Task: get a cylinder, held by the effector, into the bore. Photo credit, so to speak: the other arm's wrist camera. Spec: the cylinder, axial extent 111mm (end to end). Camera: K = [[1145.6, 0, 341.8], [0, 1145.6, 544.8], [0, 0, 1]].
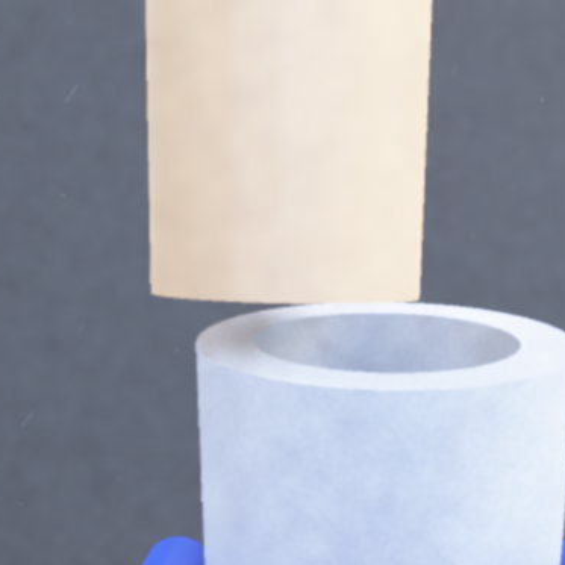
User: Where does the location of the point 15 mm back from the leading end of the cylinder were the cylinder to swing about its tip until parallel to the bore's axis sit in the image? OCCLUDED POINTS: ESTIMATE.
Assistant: x=284, y=159

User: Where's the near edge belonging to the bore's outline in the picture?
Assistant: x=392, y=373

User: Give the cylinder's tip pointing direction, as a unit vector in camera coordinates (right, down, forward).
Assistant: [-0.02, 0.96, 0.26]

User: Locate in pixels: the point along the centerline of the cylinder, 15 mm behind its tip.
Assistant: x=287, y=158

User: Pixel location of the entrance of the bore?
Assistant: x=386, y=339

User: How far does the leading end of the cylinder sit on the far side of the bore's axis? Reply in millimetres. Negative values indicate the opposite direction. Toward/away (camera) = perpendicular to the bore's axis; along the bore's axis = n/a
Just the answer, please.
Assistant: 0

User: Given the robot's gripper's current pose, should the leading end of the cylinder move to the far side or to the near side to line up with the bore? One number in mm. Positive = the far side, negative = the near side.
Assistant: 0

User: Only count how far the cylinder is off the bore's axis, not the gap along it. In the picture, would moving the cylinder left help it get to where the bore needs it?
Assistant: No

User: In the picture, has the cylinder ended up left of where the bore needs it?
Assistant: Yes

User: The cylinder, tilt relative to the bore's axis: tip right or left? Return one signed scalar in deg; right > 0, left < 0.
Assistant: -1

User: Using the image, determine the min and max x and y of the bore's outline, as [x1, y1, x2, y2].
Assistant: [254, 312, 520, 373]

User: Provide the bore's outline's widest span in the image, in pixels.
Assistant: 266

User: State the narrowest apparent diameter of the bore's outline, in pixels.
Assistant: 61

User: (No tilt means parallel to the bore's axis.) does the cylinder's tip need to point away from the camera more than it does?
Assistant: yes

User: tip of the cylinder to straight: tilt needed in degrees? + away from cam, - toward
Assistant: +8°

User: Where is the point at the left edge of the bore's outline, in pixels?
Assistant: x=254, y=338
